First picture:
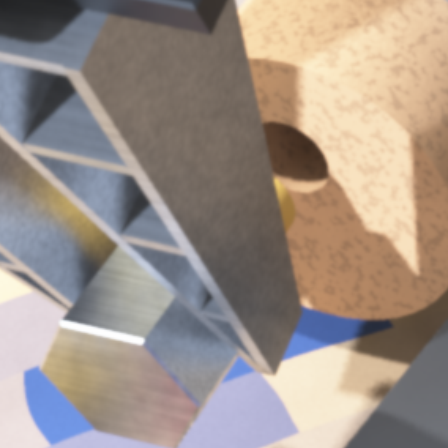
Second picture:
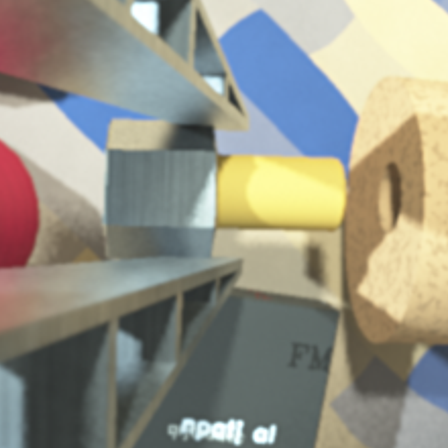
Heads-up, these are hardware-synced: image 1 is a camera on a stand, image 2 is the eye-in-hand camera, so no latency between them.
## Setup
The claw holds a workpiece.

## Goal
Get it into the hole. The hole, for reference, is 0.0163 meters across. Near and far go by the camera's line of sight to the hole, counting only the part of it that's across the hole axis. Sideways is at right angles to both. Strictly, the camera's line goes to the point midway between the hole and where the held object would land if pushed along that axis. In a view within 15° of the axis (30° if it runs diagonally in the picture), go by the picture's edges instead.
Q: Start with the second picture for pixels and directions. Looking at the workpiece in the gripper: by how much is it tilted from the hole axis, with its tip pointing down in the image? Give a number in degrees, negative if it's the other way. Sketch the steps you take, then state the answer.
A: Tip at (338, 195)
30 mm back along its center line: (200, 191)
If it were straight, that would be at (200, 187)
The difference has a component of 3.2 px down in the image
At about 4.71 px/mm, that's 3.2 / 4.71 = 0.7 mm
Its back end leans asin(0.7 / 30) = 1° that way, so its tip points up in the image
Final answer: -1

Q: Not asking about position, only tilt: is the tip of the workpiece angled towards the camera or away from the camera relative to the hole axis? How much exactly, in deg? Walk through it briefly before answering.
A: If it were straight, the workpiece would be seen about 76° from end-on
It's seen about 76° from end-on
Its back end leans 76 - 76 = 0°
Final answer: 0 deg

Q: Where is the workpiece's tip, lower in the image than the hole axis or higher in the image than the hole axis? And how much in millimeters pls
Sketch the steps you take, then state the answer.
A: Tip at (338, 195), hole at (389, 198)
Gap along the axis ≈ 12.1 mm
Pushed straight in, it lands at (390, 198)
Its miss has a component of 0.1 px down in the image
Scale that way ≈ 4.51 px/mm
Offset = 0.1 / 4.51 = 0.0 mm
Final answer: 0.0 mm

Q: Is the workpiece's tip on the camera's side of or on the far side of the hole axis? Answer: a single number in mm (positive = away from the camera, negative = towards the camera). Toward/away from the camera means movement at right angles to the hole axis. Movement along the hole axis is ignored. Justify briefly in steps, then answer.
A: The second picture: tip at (338, 195), hole at (389, 198)
The first picture: tip at (256, 196), hole at (288, 157)
Let g be the gap along the axis, d the offset away from the second picture's camera, and s the offset downward in the second picture
s ≈ 0.0 mm
In the second picture it looks 11.3 mm out along the axis: 0.95 g + 0.3 d = 11.3
In the first picture it looks -0.4 mm across the axis (right is positive): 0.55 d + 0.84 s = -0.4
Solving: g = 12.1 mm, d = -0.7 mm
Final answer: -0.7
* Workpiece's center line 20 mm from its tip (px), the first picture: (203, 269)
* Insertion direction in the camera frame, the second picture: [0.99, 0.04, 0.09]
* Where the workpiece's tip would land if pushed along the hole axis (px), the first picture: (288, 154)
